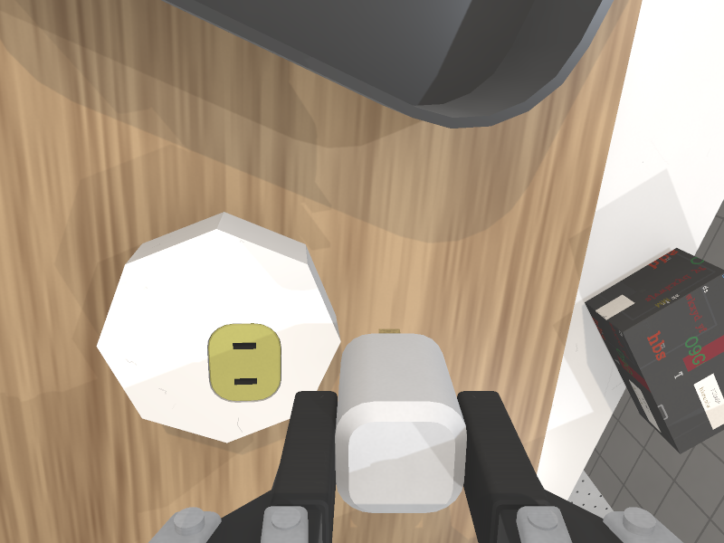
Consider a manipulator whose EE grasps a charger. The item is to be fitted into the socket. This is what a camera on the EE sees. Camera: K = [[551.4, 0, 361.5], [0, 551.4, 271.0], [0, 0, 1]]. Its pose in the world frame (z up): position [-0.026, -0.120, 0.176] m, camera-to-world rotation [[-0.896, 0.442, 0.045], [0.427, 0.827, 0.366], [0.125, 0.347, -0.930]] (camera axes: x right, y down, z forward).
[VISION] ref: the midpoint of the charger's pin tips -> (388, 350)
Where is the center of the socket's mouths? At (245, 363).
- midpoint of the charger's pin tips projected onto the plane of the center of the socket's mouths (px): (383, 335)
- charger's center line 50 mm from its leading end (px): (399, 449)
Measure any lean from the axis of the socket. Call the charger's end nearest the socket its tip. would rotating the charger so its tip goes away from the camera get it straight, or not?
no
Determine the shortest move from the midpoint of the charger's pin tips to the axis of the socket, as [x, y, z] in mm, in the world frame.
[42.9, -12.3, 0.0]
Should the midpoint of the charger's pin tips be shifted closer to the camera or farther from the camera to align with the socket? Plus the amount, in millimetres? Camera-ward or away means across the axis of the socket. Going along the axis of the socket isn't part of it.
farther, 5.0 mm
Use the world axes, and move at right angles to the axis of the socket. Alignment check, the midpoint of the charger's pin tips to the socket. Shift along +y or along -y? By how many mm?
-y, 12.3 mm
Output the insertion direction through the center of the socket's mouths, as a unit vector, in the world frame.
[0.00, 0.00, -1.00]
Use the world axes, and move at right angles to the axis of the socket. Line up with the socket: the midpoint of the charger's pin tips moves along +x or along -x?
+x
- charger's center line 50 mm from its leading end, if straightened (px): (427, 459)
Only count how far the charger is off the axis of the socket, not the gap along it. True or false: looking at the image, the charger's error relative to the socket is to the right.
True
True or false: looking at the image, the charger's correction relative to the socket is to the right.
False
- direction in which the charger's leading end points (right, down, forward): [0.00, -0.30, 0.96]
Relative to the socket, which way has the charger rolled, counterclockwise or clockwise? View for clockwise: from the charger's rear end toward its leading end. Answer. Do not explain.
counterclockwise
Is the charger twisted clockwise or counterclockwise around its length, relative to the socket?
counterclockwise
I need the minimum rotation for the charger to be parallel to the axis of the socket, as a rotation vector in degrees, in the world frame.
[-6, -5, 0]
